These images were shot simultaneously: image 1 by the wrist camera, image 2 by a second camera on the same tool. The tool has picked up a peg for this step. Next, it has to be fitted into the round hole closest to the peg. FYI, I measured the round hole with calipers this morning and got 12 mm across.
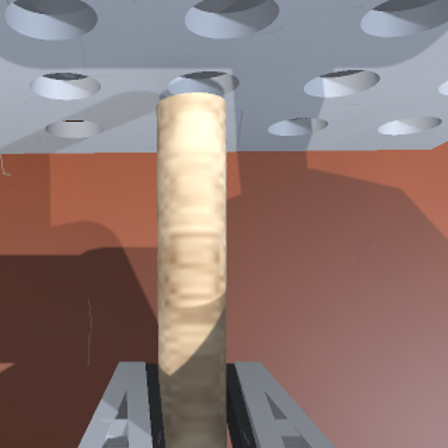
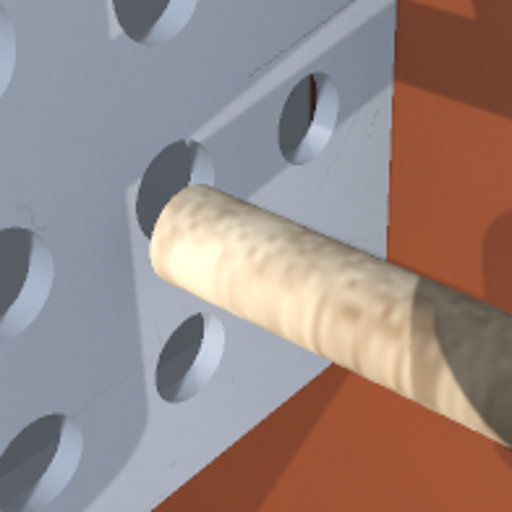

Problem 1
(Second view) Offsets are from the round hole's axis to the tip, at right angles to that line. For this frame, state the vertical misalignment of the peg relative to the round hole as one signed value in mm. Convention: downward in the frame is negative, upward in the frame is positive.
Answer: -3.7 mm
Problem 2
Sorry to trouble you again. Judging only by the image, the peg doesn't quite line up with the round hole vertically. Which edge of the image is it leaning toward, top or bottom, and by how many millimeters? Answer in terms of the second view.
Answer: Bottom, 3.7 mm
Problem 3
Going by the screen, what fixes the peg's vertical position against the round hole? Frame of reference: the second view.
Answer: Bring it higher
